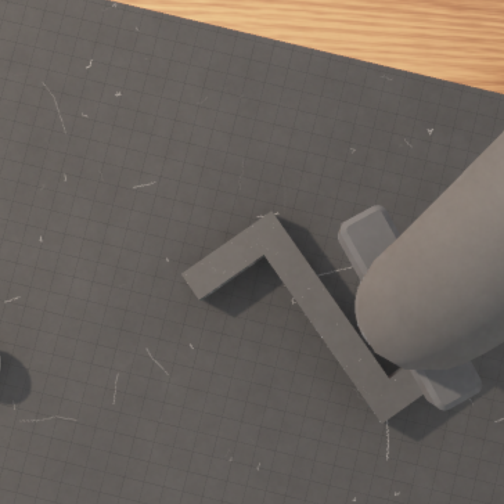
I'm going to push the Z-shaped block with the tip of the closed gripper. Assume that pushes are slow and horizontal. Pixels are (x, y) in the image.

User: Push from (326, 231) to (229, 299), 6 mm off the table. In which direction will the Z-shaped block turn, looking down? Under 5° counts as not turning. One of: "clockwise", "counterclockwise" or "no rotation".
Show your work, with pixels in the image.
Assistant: In the image, it goes mostly left.
The center of mass is at (325, 316).
The push's line passes above the center of mass.
Pushing left, above the center of mass, turns it counterclockwise.
Answer: counterclockwise
